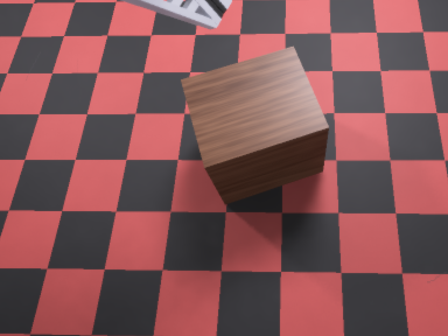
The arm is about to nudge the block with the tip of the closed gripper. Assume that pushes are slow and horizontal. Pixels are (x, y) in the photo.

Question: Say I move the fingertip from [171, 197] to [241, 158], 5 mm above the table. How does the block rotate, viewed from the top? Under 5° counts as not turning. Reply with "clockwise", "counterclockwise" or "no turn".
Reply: no turn
